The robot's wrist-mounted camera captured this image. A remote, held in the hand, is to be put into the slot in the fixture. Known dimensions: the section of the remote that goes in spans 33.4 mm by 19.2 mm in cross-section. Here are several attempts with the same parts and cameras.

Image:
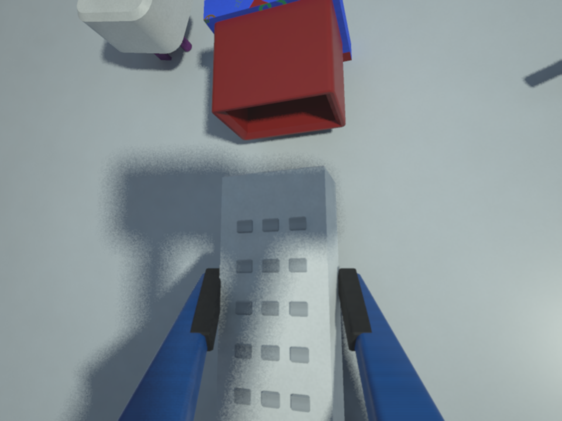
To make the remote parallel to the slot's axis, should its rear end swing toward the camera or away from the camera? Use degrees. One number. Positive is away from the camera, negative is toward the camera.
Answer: 0

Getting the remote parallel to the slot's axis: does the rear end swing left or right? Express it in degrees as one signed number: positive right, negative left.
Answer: 0

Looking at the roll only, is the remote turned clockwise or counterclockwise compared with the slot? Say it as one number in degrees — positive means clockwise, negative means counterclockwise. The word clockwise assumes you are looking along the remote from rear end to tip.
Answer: 0

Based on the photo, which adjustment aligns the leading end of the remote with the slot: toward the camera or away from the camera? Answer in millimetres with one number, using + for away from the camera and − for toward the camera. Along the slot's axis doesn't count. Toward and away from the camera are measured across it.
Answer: -0.2
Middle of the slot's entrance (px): (281, 119)
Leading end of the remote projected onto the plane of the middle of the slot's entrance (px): (280, 120)

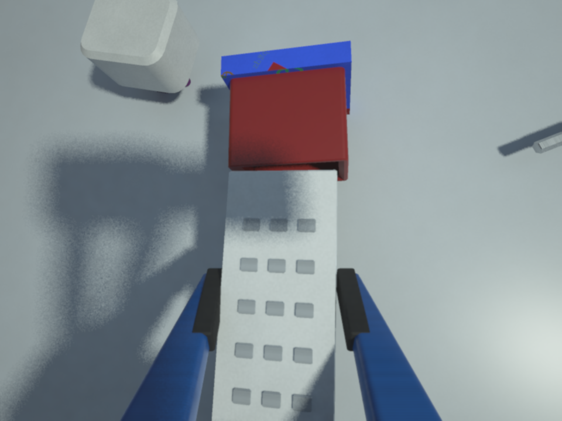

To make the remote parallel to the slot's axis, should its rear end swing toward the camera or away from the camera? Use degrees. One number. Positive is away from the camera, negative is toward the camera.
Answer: 0

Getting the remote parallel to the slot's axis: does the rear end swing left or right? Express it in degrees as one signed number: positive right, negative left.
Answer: +3

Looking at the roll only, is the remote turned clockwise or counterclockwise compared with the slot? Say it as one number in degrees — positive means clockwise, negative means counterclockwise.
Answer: 0

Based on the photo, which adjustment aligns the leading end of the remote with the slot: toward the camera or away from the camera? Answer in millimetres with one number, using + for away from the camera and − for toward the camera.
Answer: +11.4
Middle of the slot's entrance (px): (291, 174)
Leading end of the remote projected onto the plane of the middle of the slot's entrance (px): (286, 164)

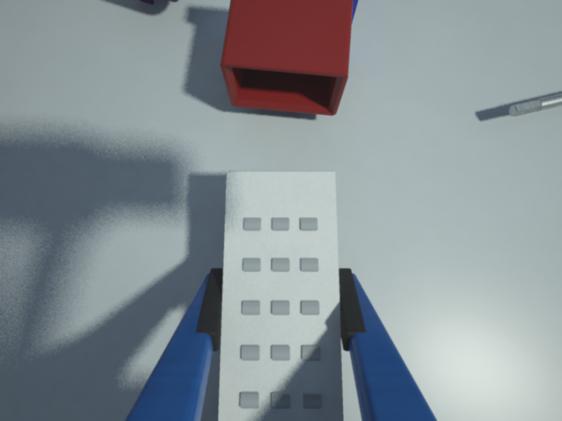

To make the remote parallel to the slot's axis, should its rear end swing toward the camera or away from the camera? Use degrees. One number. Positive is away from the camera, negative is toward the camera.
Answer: 0

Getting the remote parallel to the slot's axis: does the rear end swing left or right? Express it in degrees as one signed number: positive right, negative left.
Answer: -6

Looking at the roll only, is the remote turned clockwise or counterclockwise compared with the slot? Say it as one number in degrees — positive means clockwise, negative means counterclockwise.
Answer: 0

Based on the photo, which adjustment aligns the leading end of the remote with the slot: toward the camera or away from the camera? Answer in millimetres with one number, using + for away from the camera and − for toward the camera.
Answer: -1.5
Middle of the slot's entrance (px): (283, 92)
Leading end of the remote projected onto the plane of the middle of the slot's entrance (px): (289, 95)

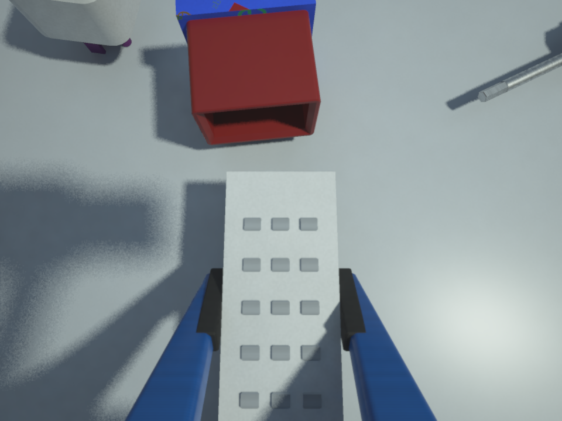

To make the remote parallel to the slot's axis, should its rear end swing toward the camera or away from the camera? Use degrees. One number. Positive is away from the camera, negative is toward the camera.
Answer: 0

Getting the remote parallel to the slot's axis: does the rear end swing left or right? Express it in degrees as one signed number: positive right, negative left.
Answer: +6

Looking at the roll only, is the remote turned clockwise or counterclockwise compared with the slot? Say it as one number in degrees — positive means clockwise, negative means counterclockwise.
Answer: 0

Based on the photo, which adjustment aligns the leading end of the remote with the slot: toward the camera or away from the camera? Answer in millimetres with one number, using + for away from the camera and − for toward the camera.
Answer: +0.1
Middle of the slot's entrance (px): (258, 125)
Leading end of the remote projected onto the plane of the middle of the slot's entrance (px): (274, 123)

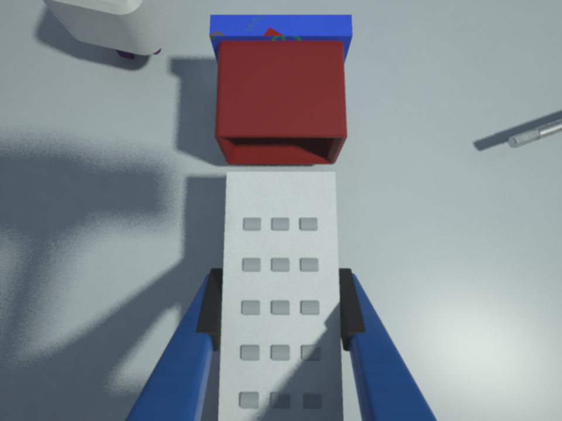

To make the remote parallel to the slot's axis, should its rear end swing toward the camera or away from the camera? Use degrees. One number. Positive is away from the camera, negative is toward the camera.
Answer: 0

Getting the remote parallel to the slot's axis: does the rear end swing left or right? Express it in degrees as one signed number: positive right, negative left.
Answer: 0

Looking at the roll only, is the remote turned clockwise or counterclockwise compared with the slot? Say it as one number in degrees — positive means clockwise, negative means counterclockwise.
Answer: 0

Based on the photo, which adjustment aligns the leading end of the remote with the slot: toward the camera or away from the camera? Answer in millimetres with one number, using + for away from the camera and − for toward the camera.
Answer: 0.0
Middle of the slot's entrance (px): (280, 152)
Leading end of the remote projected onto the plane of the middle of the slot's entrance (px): (280, 152)

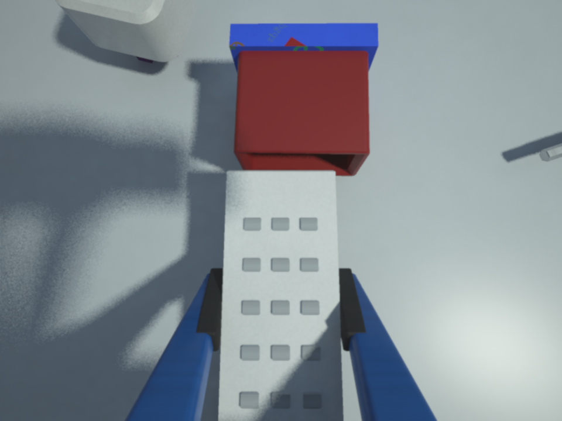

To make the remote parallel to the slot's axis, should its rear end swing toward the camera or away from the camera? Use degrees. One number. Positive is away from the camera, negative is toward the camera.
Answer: +2

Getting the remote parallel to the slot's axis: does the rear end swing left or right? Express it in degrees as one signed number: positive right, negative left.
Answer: -2

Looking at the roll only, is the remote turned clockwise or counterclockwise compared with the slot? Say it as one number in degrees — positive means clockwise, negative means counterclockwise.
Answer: +2

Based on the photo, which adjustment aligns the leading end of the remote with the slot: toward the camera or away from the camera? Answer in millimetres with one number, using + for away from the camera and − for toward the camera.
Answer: -1.3
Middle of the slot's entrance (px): (300, 165)
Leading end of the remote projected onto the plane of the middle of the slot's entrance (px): (281, 166)

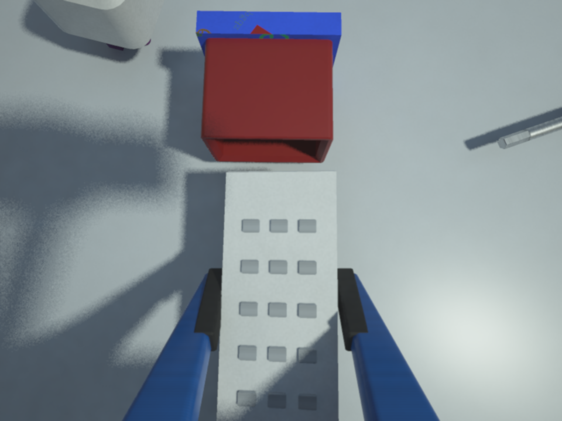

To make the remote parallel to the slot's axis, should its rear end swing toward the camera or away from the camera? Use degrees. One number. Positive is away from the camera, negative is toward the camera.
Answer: 0

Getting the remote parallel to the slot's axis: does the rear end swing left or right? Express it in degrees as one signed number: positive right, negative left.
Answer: 0

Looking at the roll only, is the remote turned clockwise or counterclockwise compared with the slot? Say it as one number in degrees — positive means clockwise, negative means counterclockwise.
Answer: -6

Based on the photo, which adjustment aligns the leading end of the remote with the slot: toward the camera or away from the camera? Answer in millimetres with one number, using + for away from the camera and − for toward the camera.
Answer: +2.5
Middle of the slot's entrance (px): (268, 151)
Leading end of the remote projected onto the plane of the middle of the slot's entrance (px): (283, 149)
